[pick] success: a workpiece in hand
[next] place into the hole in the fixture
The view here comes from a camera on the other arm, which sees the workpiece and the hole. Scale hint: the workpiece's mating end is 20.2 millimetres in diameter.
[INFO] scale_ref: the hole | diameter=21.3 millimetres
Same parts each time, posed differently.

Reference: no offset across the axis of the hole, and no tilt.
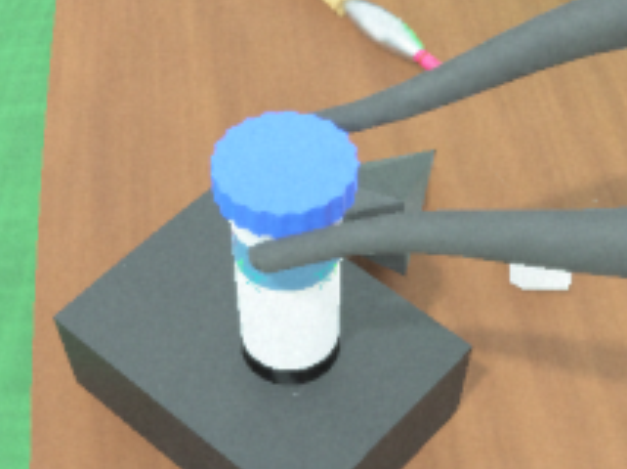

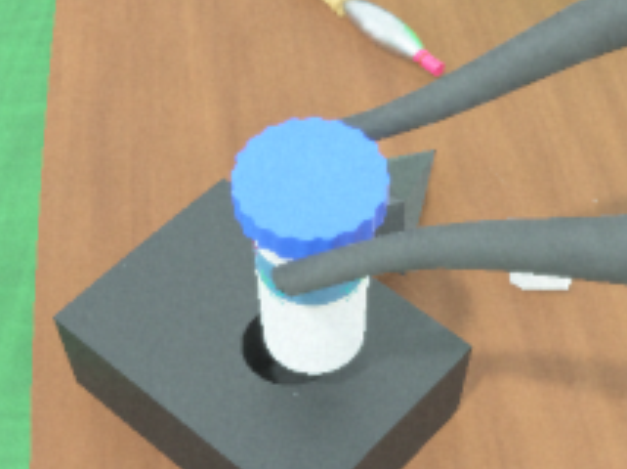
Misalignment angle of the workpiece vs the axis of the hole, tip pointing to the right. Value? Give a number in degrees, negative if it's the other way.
+1
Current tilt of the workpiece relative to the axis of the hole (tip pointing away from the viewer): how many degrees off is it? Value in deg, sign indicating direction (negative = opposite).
+6
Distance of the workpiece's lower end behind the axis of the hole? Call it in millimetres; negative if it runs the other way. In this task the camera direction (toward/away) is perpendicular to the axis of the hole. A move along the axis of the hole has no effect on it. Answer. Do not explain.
-4.9
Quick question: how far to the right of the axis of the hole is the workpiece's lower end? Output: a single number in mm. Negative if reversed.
+4.9
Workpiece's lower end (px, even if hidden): (314, 331)
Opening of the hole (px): (290, 343)
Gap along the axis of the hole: 11.4 mm

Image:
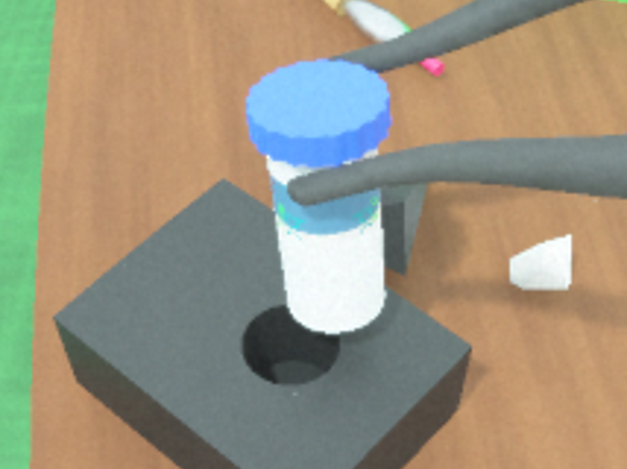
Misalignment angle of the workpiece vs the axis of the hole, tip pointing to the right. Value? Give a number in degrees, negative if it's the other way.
+5
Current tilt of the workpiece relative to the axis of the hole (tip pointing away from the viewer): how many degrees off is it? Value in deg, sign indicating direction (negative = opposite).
-8
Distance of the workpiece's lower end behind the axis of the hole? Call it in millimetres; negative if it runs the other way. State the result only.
+4.9
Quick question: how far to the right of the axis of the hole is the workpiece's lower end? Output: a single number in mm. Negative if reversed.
+9.8
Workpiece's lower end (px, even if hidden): (336, 300)
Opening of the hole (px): (290, 343)
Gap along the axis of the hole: 8.8 mm

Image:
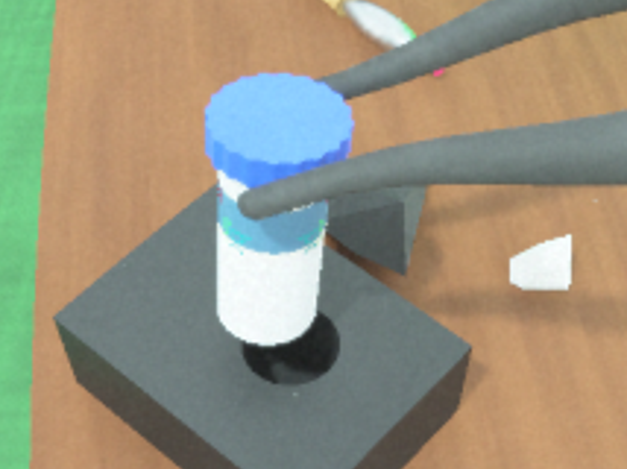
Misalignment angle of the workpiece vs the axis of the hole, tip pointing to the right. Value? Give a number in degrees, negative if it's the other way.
-5
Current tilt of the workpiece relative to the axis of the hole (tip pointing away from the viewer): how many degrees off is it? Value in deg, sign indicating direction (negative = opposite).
-4
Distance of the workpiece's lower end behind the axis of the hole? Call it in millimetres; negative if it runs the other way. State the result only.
+2.2
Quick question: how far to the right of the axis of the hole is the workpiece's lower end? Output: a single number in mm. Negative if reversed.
-4.8
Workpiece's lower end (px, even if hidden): (266, 309)
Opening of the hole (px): (290, 343)
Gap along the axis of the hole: 9.9 mm

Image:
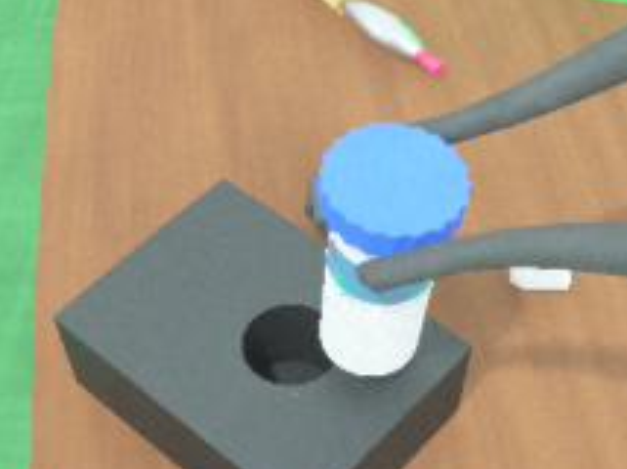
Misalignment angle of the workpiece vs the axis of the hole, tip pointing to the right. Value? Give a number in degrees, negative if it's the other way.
-2
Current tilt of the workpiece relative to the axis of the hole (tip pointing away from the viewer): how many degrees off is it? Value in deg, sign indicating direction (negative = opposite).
+4
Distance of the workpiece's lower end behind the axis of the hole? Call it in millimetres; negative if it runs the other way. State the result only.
-2.0
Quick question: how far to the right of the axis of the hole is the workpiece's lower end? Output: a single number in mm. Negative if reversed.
+16.5
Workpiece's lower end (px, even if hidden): (368, 335)
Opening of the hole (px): (290, 343)
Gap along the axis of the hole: 6.3 mm

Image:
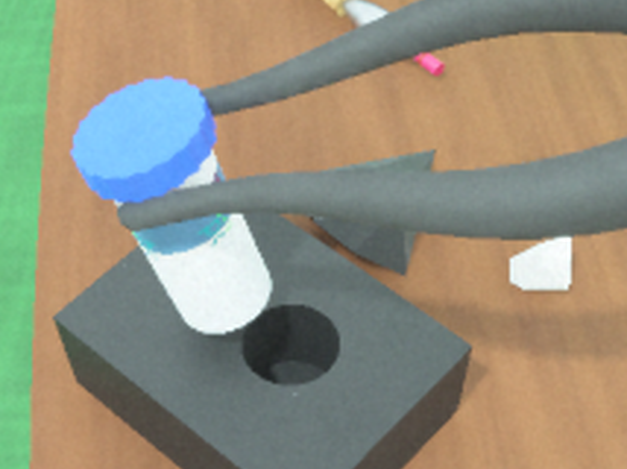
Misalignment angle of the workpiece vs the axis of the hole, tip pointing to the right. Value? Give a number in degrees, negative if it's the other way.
+14
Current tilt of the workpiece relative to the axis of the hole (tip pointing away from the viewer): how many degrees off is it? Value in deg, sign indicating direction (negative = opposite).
-2
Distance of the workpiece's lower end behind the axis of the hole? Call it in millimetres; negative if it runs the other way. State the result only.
+8.2
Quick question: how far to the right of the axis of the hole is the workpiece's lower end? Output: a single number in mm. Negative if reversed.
-12.9
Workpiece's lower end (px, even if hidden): (226, 296)
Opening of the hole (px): (290, 343)
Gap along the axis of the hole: 7.9 mm

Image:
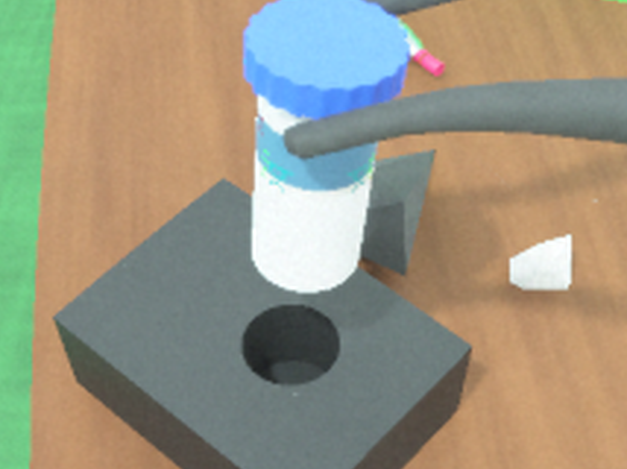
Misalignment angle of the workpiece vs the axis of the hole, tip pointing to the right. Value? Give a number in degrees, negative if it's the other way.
-4
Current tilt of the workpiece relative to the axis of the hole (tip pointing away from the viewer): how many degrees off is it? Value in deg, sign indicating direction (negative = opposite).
-2
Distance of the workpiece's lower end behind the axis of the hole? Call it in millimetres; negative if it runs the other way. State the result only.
-0.3
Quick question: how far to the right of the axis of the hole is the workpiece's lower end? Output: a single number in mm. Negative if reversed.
+3.4
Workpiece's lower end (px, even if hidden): (305, 254)
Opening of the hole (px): (290, 343)
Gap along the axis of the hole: 30.7 mm

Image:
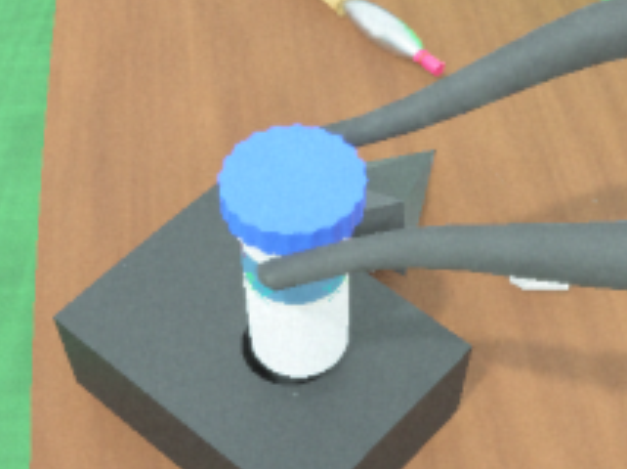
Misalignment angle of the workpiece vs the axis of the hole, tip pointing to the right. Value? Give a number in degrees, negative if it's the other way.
+1
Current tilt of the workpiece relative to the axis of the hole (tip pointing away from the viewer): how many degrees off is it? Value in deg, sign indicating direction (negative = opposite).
+2
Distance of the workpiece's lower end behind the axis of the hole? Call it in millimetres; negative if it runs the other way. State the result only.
-0.6
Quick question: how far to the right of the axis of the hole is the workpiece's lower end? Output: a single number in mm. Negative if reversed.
+2.0
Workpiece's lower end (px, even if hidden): (299, 337)
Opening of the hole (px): (290, 343)
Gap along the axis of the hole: 3.0 mm
